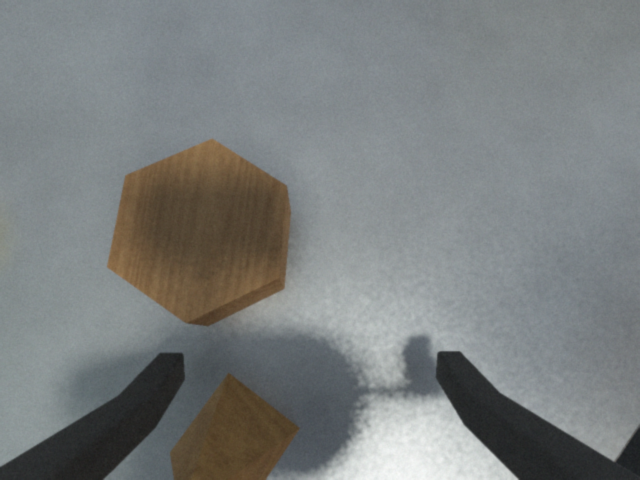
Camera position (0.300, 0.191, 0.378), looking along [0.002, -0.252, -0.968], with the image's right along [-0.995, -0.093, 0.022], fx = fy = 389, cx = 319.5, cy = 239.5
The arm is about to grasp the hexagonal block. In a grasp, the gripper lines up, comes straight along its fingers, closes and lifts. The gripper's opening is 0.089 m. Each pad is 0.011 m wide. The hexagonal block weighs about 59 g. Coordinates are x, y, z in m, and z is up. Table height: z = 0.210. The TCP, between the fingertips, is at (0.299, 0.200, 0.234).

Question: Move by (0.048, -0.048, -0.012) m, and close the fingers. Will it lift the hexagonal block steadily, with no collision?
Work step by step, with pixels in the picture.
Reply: Open fingertips: (98, 232) and (314, 232)
Their height above the table: 0.012 m
Way in: clear.
The fingers overlap it by 0.023 m from their tips.
Width at the pads: 0.061 m
Once gripped, the pads press on it head-on.
Weight: about 59 g
Center of mass: (210, 235)
The pads can hold that.
Answer: Yes
